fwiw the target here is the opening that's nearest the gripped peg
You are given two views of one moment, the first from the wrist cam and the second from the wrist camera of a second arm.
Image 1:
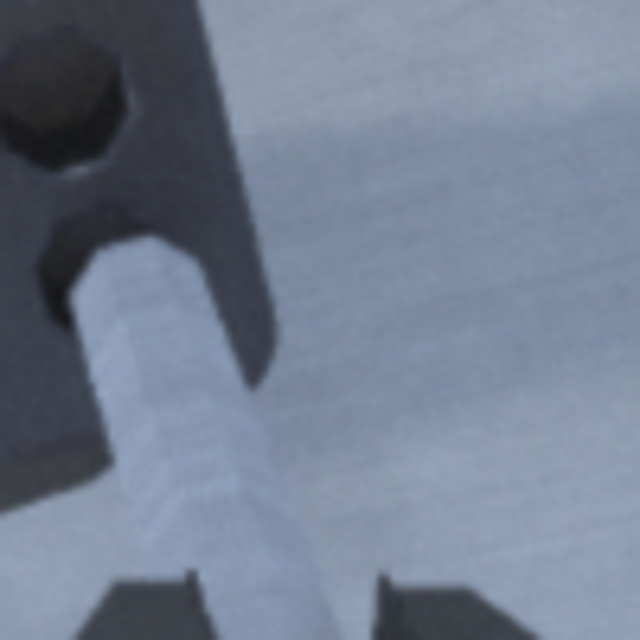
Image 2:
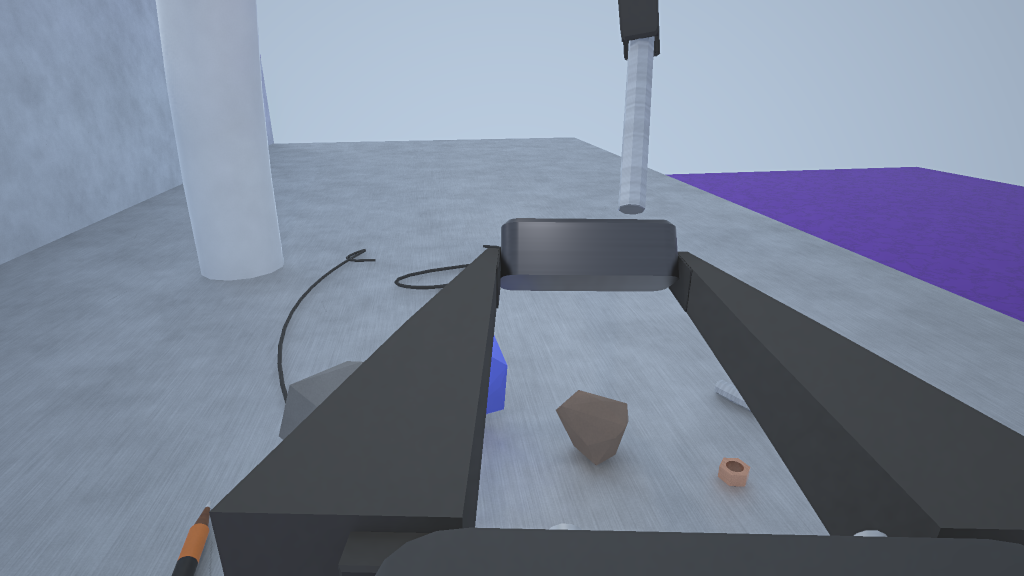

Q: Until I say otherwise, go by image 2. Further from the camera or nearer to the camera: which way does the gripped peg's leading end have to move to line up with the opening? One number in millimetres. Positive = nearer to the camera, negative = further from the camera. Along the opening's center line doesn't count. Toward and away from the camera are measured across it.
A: 1.8
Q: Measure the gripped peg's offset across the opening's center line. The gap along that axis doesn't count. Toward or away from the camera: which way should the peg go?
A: Toward the camera
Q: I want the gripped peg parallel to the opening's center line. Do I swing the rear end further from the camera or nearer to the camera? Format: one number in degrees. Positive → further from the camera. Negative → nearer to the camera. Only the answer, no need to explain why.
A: -2
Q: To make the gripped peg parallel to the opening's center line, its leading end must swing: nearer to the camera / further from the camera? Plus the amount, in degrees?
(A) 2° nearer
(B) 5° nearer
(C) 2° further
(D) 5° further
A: C
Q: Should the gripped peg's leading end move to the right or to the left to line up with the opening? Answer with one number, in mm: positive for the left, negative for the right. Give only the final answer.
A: -0.1
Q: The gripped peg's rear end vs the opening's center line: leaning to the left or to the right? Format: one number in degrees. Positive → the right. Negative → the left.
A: 5
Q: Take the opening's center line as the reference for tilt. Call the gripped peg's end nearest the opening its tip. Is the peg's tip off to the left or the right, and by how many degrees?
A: The left, 5°
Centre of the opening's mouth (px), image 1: [106, 278]
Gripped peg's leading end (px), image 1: [139, 301]
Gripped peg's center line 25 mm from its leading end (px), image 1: [181, 428]
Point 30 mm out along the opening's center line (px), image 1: [135, 384]
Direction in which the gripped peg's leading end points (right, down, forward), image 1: [0.01, -0.48, 0.88]
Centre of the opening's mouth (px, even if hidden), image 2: [632, 230]
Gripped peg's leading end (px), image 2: [631, 210]
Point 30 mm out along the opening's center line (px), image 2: [629, 148]
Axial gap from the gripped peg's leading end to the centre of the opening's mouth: 7.9 mm
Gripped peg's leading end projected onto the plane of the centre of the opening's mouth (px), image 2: [632, 231]
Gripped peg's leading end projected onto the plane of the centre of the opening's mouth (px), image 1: [131, 276]
